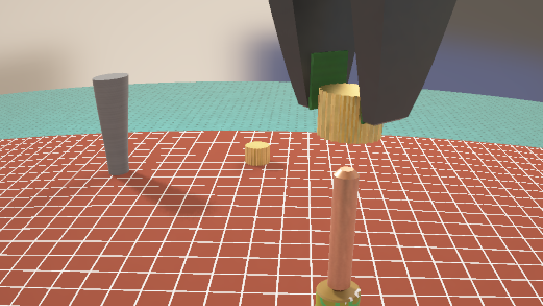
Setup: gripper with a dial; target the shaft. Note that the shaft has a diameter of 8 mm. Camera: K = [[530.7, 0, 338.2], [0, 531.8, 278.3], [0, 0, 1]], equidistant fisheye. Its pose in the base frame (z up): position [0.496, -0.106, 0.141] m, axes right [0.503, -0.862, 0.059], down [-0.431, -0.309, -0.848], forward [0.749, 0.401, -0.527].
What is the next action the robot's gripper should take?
It's lined up and straight, so guide it straight on.
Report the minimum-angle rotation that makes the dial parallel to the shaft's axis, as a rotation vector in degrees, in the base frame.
[0, 0, 0]
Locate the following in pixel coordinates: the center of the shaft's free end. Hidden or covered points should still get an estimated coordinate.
(346, 169)
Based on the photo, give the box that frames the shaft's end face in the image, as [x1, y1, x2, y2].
[340, 166, 353, 171]
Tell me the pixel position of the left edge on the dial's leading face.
(319, 132)
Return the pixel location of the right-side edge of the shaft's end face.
(354, 169)
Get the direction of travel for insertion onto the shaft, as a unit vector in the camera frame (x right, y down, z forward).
[-0.06, 0.85, 0.53]
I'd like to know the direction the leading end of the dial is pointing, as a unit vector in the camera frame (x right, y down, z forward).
[-0.06, 0.85, 0.53]
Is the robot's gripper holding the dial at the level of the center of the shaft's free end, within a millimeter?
No
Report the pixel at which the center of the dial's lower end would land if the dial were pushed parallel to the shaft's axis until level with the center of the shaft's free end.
(346, 169)
